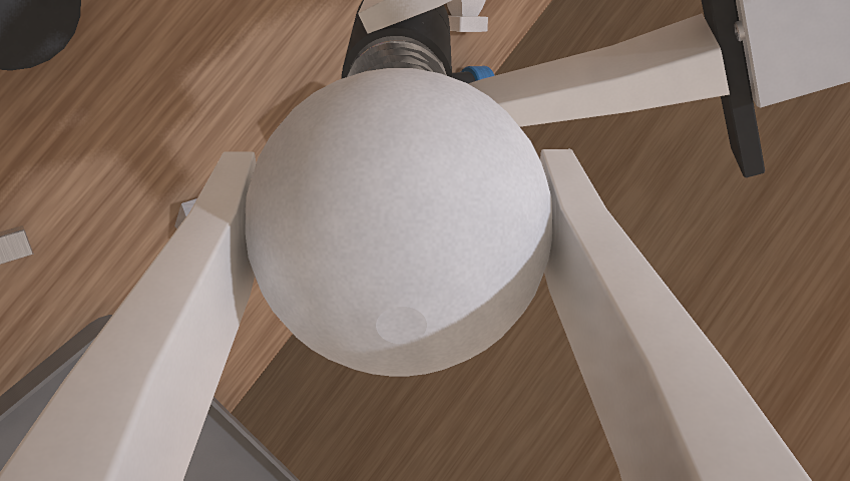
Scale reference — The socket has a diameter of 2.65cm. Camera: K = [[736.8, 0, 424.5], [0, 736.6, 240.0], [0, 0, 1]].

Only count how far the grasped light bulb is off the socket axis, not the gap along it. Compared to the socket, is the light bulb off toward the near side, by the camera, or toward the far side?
Toward the near side, 7.3 mm.

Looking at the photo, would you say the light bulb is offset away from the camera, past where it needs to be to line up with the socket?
No

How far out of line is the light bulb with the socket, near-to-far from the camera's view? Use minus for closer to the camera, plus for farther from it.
-7.3 mm

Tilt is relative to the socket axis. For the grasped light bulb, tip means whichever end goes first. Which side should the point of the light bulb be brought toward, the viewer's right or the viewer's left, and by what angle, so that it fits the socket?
The viewer's right, 3°
